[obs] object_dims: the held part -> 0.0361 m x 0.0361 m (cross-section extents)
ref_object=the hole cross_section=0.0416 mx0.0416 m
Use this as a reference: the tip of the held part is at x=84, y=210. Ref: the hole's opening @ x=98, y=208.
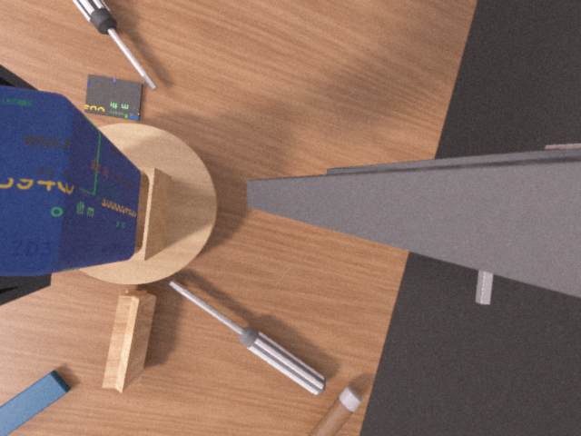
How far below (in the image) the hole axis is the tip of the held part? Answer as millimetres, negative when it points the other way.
+0.5

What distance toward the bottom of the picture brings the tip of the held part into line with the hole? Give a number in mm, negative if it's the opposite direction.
-0.5

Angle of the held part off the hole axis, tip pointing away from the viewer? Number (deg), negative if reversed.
+3

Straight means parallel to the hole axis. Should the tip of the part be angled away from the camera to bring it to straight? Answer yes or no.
no

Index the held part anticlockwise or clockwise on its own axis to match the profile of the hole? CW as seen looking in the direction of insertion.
Clockwise

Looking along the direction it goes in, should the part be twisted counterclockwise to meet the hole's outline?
No.

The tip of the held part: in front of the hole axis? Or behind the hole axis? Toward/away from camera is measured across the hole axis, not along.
In front

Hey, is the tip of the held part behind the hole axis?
No

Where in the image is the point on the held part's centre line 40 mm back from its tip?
x=14, y=191

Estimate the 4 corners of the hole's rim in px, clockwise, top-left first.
x=53, y=157, x=151, y=170, x=141, y=257, x=43, y=249

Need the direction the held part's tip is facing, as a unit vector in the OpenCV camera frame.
[-0.24, 0.09, 0.97]

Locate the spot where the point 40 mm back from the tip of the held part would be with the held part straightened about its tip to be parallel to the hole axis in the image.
x=4, y=210

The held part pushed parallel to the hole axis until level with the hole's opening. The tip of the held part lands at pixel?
x=117, y=209

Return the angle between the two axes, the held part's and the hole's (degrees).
7°
